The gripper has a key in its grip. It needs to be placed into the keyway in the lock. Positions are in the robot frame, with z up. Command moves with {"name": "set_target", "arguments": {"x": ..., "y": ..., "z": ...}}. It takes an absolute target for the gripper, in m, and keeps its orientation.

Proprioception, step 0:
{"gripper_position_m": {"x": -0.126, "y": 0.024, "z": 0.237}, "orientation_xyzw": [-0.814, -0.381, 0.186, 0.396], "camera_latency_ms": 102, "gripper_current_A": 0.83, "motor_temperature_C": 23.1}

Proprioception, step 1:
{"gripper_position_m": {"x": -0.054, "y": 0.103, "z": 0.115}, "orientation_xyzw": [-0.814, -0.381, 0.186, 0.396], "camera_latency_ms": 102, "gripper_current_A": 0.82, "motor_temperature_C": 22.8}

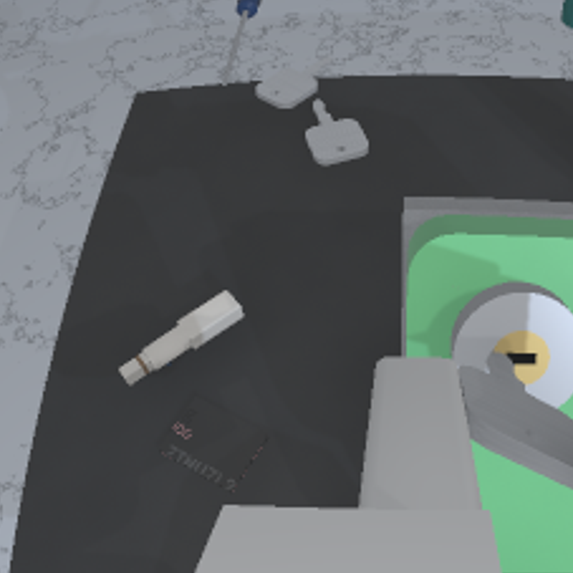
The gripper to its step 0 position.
{"name": "set_target", "arguments": {"x": -0.126, "y": 0.024, "z": 0.237}}
